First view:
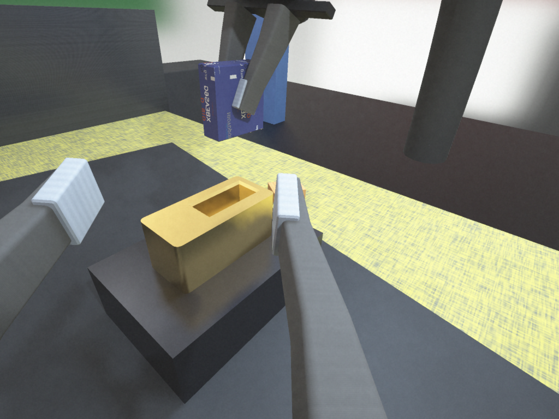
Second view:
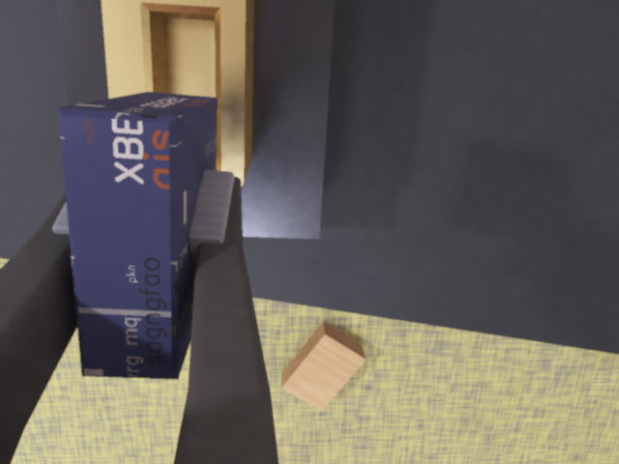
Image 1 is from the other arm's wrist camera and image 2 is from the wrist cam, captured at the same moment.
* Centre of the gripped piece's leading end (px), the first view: (235, 132)
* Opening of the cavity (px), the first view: (225, 196)
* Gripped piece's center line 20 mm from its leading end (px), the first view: (234, 104)
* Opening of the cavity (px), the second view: (183, 93)
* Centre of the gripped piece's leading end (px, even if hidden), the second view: (183, 185)
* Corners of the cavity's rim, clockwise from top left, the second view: (147, 10), (213, 14), (215, 168), (155, 166)
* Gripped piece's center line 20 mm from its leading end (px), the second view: (164, 209)
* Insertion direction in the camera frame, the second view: [-0.05, -0.32, 0.95]
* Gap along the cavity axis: 43.2 mm
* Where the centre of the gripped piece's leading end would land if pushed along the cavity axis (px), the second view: (210, 156)
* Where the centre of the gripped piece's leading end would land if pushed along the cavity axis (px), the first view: (236, 184)

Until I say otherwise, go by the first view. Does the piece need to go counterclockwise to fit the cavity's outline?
Yes

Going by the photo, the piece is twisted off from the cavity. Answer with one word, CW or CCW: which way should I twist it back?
CCW

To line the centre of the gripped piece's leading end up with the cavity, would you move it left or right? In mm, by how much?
9.2 mm left

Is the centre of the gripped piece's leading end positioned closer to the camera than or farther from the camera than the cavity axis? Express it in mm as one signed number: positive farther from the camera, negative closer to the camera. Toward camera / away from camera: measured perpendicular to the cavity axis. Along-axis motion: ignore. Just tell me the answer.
19.2

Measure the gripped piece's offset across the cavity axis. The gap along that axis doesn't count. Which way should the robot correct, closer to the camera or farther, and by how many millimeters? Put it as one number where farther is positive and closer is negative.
-19.2 mm

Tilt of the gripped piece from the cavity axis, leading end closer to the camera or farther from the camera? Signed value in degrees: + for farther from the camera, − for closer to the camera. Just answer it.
-1

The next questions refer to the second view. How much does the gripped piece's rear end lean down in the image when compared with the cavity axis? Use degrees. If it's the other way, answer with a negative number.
1
